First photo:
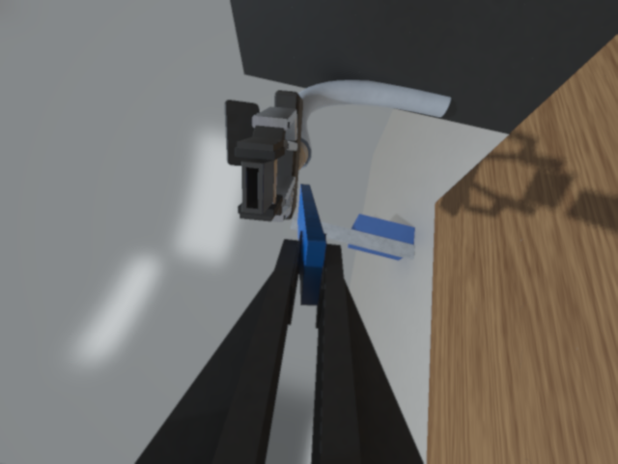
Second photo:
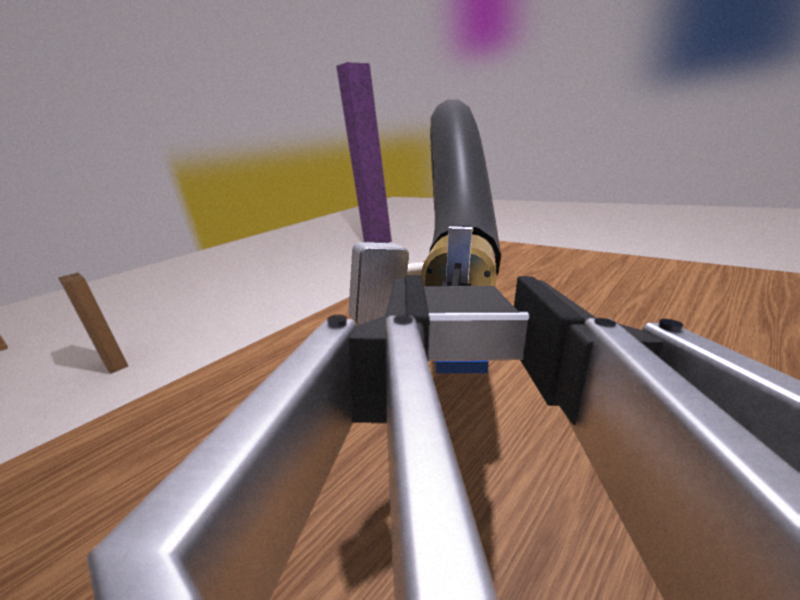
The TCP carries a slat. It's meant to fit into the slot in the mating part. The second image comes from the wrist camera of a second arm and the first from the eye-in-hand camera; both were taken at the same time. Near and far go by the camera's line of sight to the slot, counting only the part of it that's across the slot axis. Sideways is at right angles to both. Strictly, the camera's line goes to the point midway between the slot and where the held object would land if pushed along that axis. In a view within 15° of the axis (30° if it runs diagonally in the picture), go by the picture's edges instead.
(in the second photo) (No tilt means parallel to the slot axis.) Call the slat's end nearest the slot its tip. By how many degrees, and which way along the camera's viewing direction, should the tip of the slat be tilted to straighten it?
7° away from the camera
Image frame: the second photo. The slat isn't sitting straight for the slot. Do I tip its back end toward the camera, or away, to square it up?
Toward
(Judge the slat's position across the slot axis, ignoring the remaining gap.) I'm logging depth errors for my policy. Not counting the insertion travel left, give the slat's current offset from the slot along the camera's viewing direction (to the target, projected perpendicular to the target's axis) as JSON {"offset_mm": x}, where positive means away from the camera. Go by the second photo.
{"offset_mm": 30}
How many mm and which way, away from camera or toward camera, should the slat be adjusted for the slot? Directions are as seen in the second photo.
30 mm toward the camera.
